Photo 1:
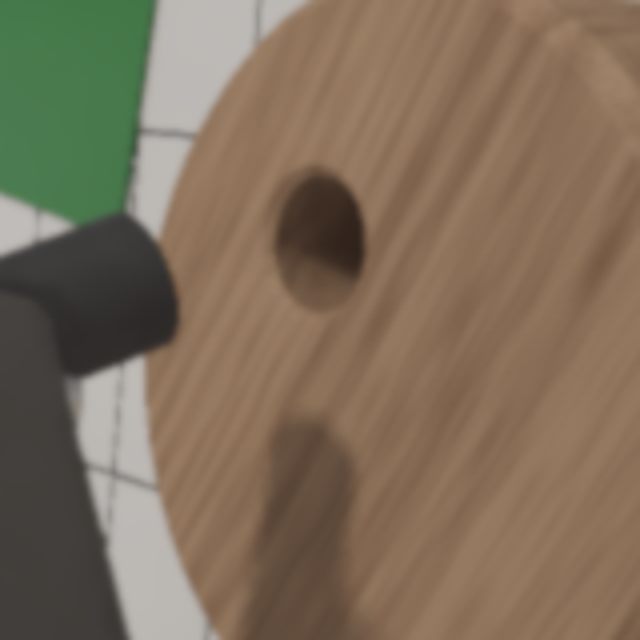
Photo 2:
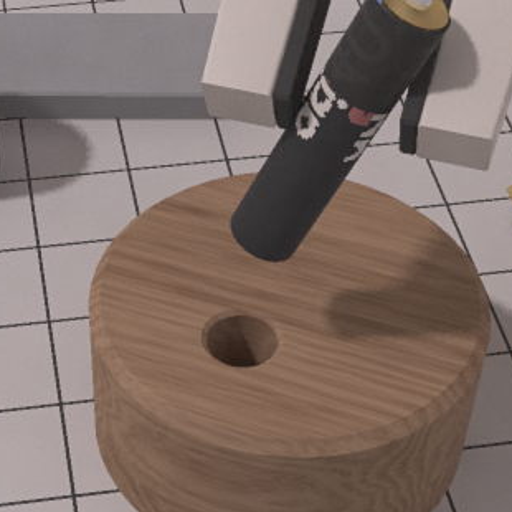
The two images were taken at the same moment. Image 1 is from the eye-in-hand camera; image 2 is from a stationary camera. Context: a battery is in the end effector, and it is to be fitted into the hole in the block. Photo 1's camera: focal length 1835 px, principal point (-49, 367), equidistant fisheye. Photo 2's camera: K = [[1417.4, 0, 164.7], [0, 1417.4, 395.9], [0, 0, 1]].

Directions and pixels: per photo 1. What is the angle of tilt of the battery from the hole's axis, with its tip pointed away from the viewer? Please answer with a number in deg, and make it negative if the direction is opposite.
-10

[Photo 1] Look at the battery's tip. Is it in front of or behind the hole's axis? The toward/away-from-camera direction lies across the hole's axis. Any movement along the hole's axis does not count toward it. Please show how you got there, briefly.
Photo 1: tip at (144, 277), hole at (312, 243)
Photo 2: tip at (262, 235), hole at (242, 337)
Let g be the gap along the axis, d the offset away from photo 1's camera, and s the offset downward in photo 1
s ≈ 2.8 mm
In photo 1 it looks 12.2 mm out along the axis: 0.74 g + 0.67 d - 0.01 s = 12.2
In photo 2 it looks 14.9 mm out along the axis: 0.69 g - 0.68 d + 0.23 s = 14.9
Solving: g = 18.5 mm, d = -2.2 mm
So: in front

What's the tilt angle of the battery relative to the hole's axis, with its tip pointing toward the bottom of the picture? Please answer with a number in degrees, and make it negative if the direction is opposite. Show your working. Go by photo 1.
Tip at (144, 277)
10 mm back along its center line: (25, 324)
If it were straight, that would be at (29, 276)
The difference has a component of 48.6 px toward the bottom of the picture
At about 14.27 px/mm, that's 48.6 / 14.27 = 3.4 mm
Its rear end leans asin(3.4 / 10) = 20° that way, so its tip points toward the top of the picture
So: -20
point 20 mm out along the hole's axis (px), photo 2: (248, 240)
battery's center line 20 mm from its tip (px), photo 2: (324, 139)
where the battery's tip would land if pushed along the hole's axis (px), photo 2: (256, 324)
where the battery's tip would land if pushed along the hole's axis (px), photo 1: (329, 280)

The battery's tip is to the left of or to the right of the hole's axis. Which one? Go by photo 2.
right

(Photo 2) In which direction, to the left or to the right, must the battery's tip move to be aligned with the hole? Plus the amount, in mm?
2.0 mm left
